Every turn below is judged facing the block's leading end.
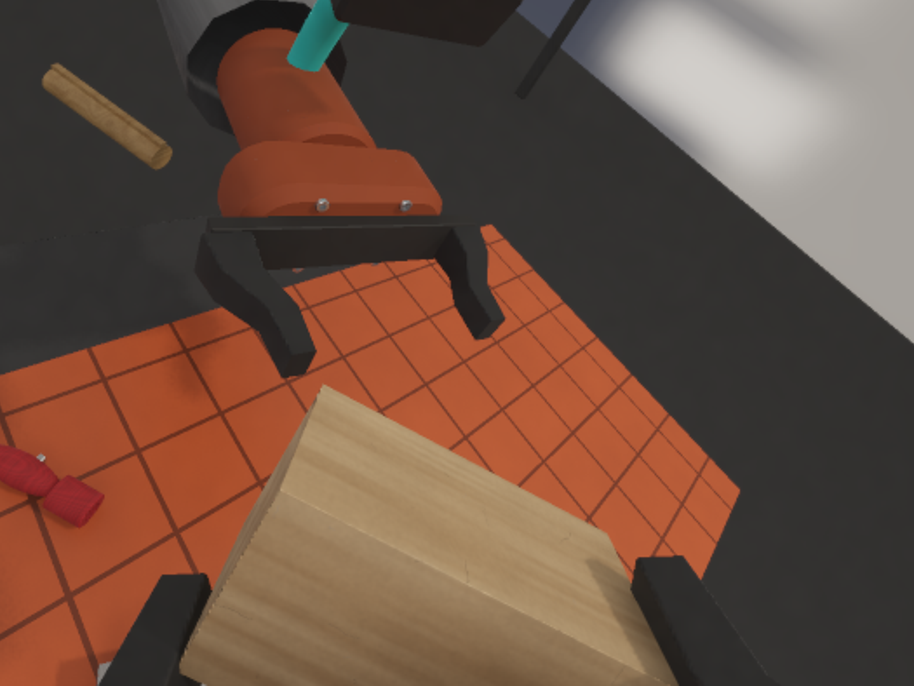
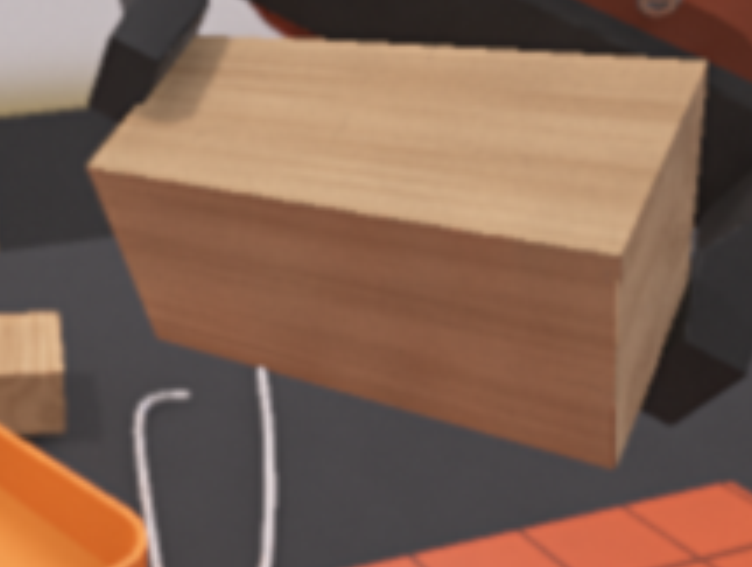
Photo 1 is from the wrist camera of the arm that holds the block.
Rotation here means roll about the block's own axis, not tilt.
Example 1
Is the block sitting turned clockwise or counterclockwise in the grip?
counterclockwise
